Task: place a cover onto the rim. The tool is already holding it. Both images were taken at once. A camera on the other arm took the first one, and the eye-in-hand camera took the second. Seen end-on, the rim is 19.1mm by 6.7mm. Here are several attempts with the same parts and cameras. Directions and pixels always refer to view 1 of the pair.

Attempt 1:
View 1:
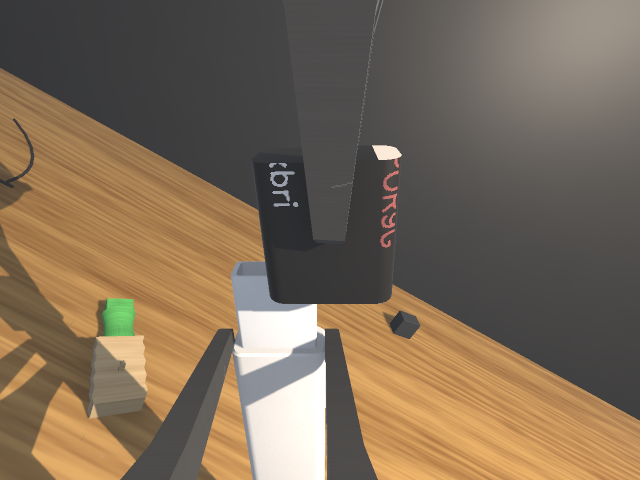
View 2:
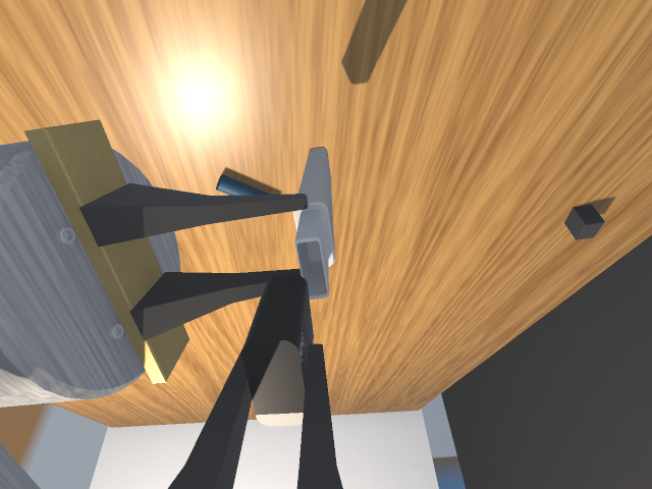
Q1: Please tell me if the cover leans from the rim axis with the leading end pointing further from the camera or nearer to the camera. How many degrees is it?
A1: 0 degrees

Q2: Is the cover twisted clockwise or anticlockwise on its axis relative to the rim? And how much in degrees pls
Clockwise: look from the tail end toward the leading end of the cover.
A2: Clockwise, 3 degrees

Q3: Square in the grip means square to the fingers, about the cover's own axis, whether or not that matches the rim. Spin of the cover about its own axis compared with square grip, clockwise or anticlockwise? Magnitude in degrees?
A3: Anticlockwise, 5 degrees
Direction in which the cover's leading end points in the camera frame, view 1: [0.04, 0.89, 0.45]

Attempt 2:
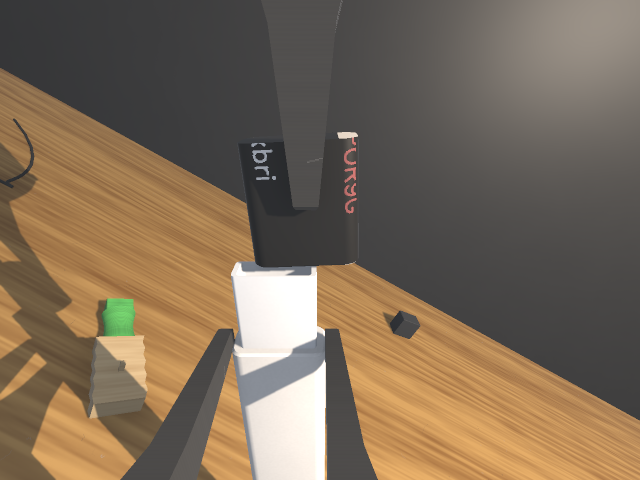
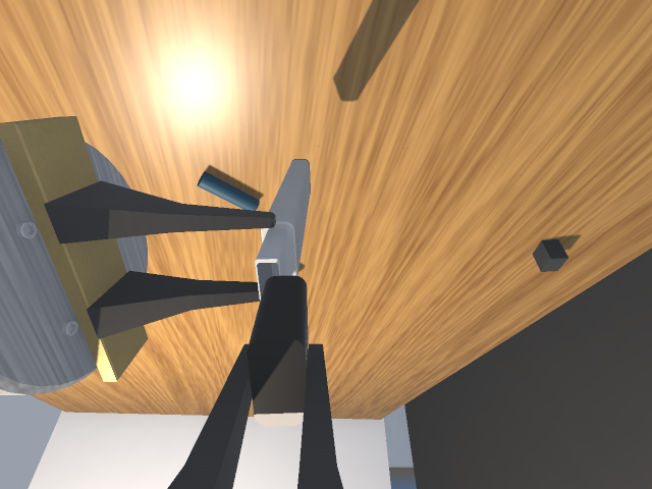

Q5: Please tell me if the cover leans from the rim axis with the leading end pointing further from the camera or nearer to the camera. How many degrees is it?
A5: Nearer, 3 degrees

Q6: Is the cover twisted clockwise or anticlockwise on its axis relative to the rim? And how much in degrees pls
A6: Clockwise, 1 degree

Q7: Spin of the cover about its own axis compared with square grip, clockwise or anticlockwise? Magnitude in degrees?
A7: 0 degrees
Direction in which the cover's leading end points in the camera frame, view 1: [0.05, 0.91, 0.40]

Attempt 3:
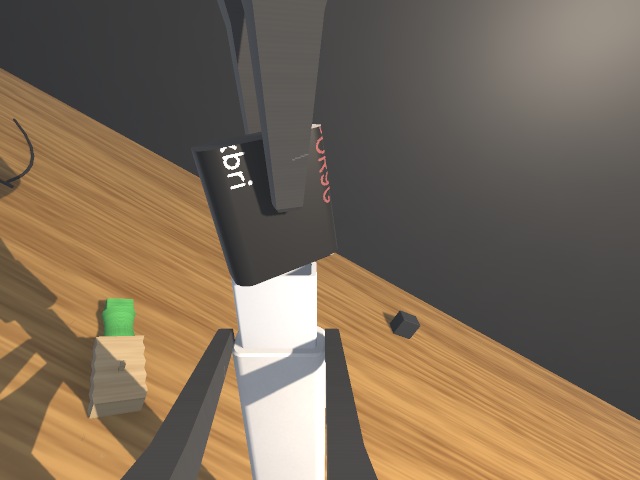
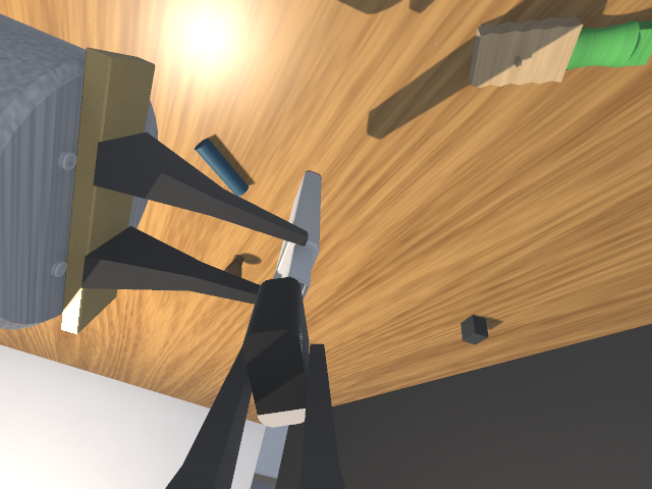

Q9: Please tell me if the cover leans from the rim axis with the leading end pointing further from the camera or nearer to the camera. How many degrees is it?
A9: Nearer, 2 degrees

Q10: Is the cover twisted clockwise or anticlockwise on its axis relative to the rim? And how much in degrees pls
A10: Anticlockwise, 29 degrees

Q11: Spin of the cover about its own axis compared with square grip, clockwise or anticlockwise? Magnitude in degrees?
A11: Anticlockwise, 7 degrees
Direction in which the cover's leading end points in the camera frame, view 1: [0.14, 0.89, 0.43]

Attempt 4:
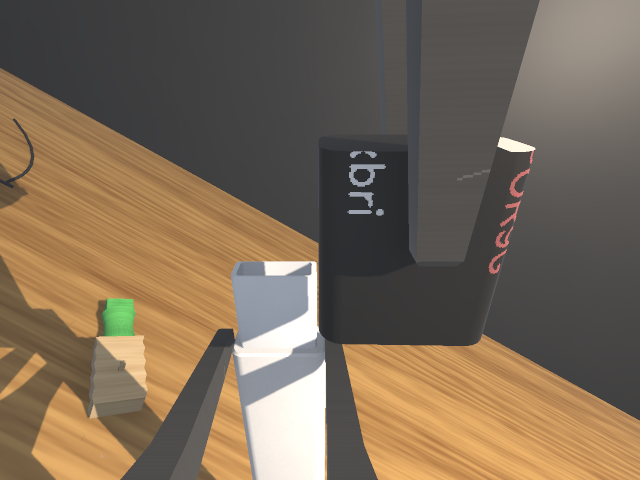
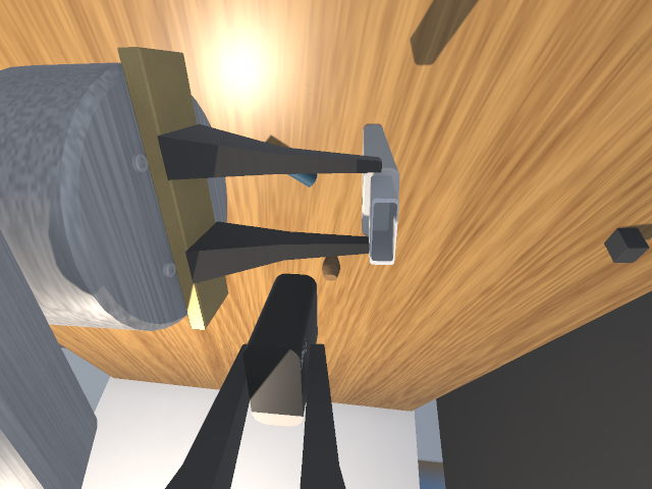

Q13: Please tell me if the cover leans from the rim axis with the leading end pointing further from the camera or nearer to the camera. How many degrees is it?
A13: 0 degrees

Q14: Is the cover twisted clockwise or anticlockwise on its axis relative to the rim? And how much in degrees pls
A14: Clockwise, 1 degree

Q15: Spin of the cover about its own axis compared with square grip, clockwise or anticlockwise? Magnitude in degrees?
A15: 0 degrees
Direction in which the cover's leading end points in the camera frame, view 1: [0.00, 0.90, 0.44]

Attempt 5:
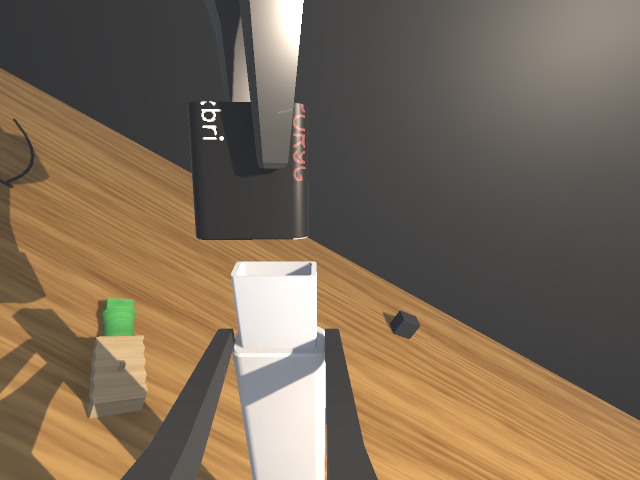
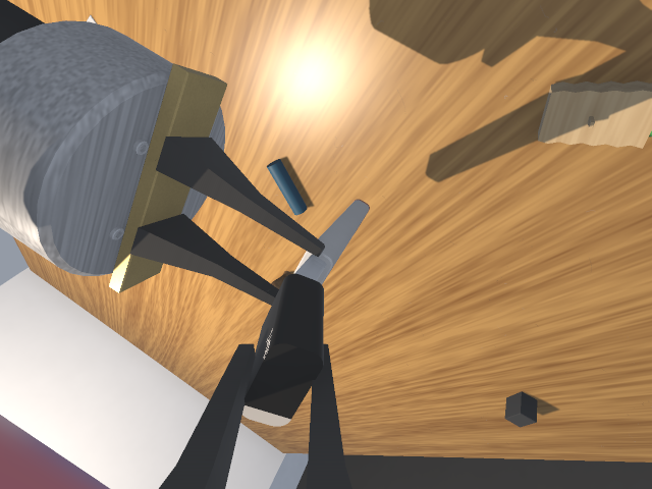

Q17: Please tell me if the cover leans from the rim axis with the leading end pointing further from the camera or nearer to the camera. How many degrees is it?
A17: Nearer, 16 degrees

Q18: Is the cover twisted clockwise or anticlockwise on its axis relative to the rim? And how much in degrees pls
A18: Anticlockwise, 3 degrees

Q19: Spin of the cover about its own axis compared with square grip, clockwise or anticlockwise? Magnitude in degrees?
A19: Clockwise, 24 degrees
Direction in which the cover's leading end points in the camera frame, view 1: [0.00, 0.98, 0.17]

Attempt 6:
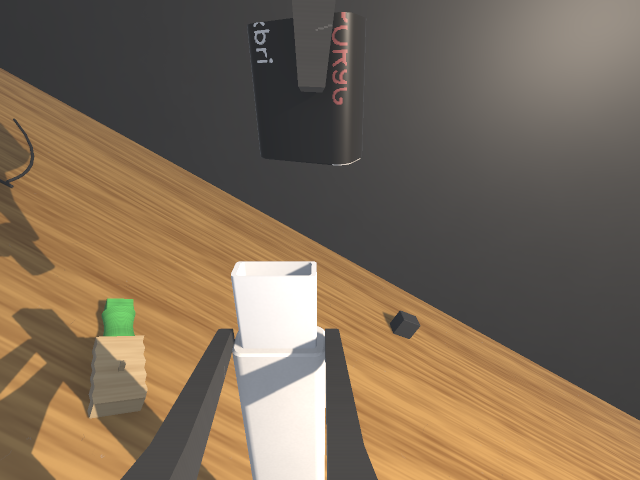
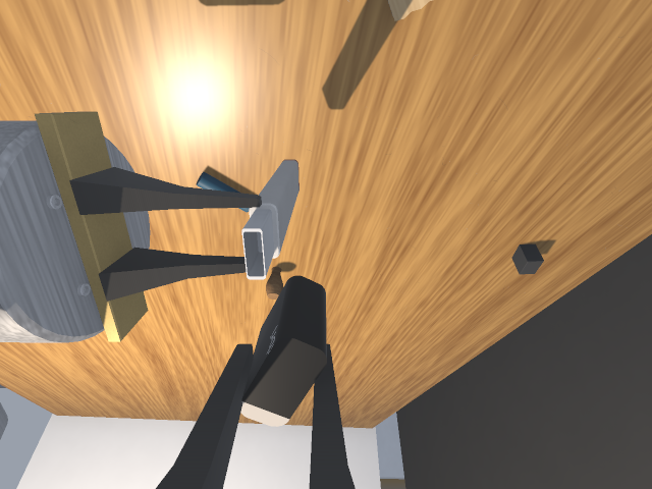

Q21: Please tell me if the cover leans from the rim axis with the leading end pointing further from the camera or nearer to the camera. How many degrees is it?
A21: Nearer, 1 degree

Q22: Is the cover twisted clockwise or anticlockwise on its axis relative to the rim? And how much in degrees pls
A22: Clockwise, 28 degrees

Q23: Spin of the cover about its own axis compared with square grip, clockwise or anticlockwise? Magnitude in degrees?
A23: Clockwise, 28 degrees
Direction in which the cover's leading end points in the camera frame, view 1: [0.03, 0.90, 0.43]
